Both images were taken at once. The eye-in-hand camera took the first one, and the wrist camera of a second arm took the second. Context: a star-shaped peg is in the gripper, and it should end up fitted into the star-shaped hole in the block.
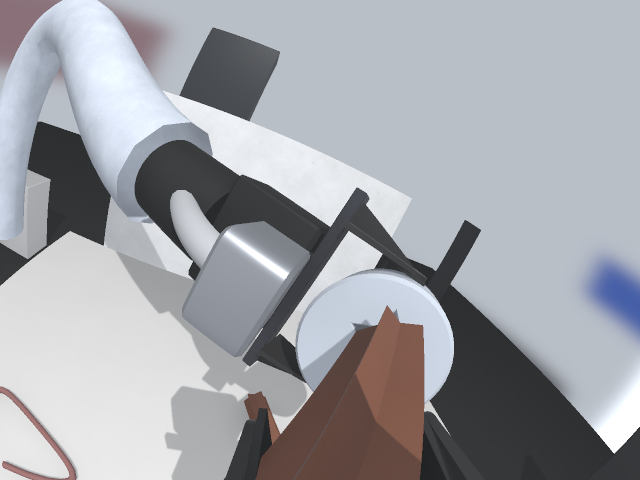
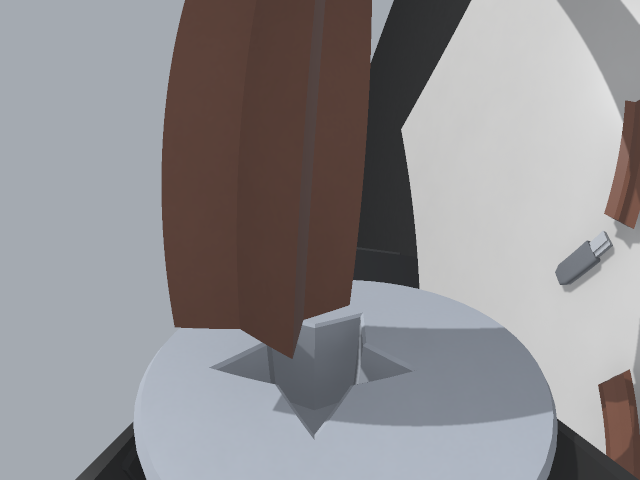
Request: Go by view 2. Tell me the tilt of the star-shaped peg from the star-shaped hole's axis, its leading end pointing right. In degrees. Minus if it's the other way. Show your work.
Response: Leading end at (261, 304)
30 mm back along its center line: (270, 87)
If it were straight, that would be at (256, 88)
The difference has a component of 13.4 px right
At about 7.65 px/mm, that's 13.4 / 7.65 = 1.8 mm
Its tail end leans asin(1.8 / 30) = 3° that way, so its leading end points left
Answer: -3

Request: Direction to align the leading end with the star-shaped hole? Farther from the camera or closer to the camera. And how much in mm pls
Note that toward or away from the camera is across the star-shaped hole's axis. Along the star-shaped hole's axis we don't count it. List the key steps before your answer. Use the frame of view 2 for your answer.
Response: View 2: leading end at (261, 304), star-shaped hole at (314, 353)
View 1: leading end at (390, 338), star-shaped hole at (382, 346)
Let g be the gap along the axis, d the offset away from view 2's camera, and s the offset to the right in view 2
s ≈ -7.9 mm
In view 2 it looks 7.0 mm out along the axis: 0.79 g + 0.61 d + 0.07 s = 7.0
In view 1 it looks 2.0 mm across the axis (right is positive): 0.95 d - 0.31 s = 2.0
Solving: g = 9.9 mm, d = -0.5 mm
Answer: Farther, 0.5 mm

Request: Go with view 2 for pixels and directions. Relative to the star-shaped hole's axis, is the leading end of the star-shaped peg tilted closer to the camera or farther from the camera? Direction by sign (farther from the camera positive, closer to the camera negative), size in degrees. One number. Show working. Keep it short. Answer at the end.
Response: If it were straight, the star-shaped peg would be seen about 63° from end-on
It's seen about 62° from end-on
Its tail end leans 63 - 62 = 1° closer to the camera, so its leading end points farther from the camera
Answer: 1

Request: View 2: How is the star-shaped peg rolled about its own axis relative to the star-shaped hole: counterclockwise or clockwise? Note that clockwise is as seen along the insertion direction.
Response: Counterclockwise

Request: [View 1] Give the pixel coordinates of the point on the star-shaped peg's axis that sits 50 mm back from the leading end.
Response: (363, 420)

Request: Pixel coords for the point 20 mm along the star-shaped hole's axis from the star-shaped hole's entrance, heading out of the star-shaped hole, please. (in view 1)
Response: (377, 366)

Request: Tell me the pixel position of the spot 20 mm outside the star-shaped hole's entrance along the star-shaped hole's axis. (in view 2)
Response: (315, 234)

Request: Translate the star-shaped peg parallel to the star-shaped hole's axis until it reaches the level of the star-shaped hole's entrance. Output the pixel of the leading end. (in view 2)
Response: (266, 356)

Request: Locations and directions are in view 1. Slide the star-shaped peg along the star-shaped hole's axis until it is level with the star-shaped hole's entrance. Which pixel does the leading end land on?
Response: (391, 330)

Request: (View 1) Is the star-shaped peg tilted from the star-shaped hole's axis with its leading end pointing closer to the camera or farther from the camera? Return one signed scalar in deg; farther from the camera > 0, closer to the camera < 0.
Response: -3

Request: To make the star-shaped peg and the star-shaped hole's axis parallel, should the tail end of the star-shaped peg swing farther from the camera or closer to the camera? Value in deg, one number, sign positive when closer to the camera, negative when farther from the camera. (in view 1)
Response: 3
